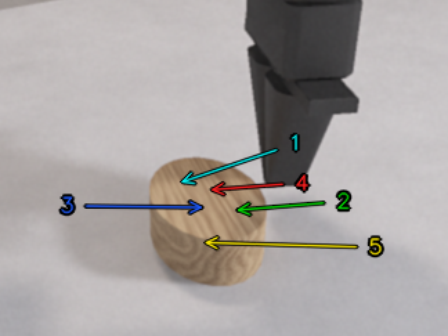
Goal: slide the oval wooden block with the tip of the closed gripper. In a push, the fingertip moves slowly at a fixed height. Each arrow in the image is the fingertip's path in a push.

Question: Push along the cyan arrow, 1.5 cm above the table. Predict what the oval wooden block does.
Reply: It slides, and turns counterclockwise by about 30° (seen from above).
